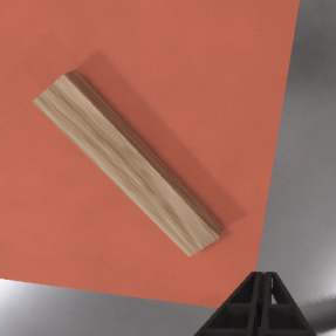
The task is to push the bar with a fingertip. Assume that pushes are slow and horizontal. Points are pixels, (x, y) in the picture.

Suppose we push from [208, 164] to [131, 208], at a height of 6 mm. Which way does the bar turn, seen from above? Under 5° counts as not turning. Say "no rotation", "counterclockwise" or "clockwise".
clockwise
